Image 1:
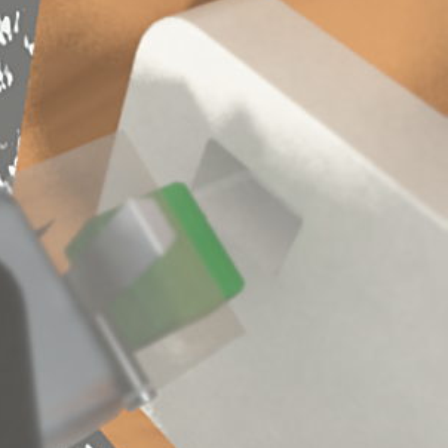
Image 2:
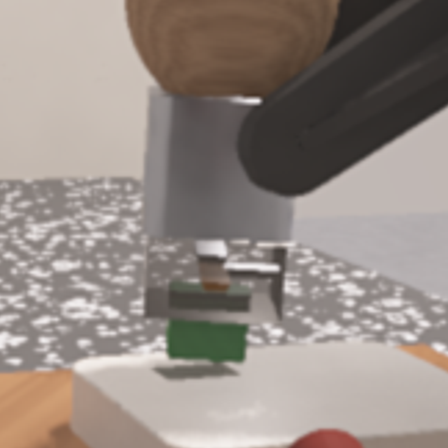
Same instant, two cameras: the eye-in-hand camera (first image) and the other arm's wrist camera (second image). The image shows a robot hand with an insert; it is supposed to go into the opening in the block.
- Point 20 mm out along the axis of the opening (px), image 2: [202, 255]
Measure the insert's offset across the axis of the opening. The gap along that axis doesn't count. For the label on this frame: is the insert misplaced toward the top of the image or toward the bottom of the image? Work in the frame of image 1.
Bottom
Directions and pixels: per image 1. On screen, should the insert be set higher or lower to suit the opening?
higher
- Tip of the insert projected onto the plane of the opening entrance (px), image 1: [225, 235]
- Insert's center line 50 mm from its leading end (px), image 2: [227, 49]
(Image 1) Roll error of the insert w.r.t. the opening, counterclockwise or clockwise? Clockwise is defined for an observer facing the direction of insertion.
Clockwise
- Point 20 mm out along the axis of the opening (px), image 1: [82, 276]
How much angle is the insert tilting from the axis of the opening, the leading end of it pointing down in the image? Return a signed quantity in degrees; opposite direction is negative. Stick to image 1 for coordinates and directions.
-1
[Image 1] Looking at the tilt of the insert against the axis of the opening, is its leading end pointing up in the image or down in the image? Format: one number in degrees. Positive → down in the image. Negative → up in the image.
-1
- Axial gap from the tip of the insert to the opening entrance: 4.0 mm
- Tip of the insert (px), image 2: [204, 355]
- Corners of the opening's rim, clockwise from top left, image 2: [149, 367], [222, 362], [243, 375], [168, 380]
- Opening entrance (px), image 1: [242, 206]
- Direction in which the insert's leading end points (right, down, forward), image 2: [-0.04, 0.96, 0.26]
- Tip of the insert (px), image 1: [196, 248]
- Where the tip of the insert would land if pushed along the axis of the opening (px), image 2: [203, 378]
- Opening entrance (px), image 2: [195, 371]
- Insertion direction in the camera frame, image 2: [-0.02, 0.97, 0.26]
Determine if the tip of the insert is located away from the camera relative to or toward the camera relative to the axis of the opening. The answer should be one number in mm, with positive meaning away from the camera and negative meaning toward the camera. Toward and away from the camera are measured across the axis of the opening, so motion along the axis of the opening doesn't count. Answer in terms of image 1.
3.8
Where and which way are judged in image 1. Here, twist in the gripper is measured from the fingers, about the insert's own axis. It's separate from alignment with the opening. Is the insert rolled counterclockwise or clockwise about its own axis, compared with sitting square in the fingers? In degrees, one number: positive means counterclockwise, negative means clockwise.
-22
